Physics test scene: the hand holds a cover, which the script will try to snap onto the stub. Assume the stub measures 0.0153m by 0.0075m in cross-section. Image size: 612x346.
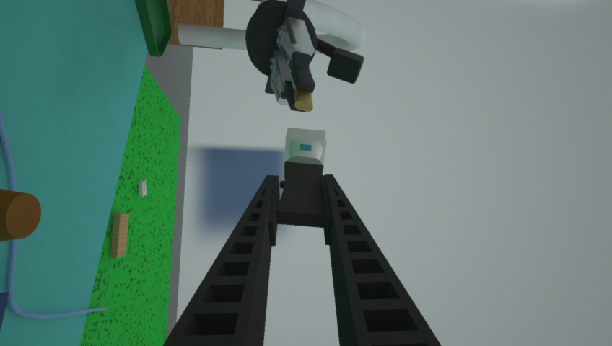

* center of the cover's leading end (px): (305, 140)
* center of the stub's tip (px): (303, 106)
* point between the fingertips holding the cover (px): (299, 185)
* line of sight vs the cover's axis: 27 deg
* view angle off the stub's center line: 24 deg
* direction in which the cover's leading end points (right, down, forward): [0.03, -0.55, 0.83]
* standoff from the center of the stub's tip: 54.0 mm
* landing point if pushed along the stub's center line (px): (304, 106)

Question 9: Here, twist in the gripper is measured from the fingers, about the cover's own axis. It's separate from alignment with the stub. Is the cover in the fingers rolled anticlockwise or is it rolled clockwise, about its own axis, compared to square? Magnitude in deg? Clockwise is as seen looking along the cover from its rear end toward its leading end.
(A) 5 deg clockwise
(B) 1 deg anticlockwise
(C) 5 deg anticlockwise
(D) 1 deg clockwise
A

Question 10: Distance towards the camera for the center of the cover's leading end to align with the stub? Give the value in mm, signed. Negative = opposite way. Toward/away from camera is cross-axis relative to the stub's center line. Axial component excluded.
0.0

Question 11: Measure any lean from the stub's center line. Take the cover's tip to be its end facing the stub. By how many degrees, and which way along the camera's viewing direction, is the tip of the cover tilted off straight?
4° away from the camera

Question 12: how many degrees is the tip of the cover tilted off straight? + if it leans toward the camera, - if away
-4°

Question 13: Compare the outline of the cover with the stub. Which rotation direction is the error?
Counterclockwise

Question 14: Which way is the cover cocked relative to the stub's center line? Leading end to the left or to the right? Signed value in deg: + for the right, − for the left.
3
